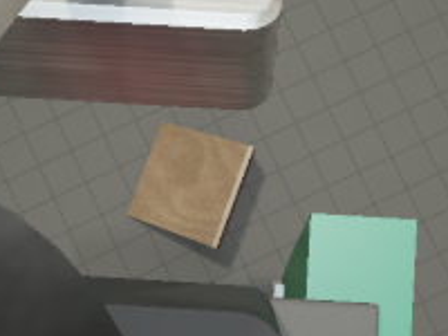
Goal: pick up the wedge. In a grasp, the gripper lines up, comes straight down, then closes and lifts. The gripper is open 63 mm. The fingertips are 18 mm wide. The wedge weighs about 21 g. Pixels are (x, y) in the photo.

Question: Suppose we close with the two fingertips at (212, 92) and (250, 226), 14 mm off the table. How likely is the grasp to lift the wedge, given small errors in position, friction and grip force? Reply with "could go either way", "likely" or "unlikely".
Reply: unlikely
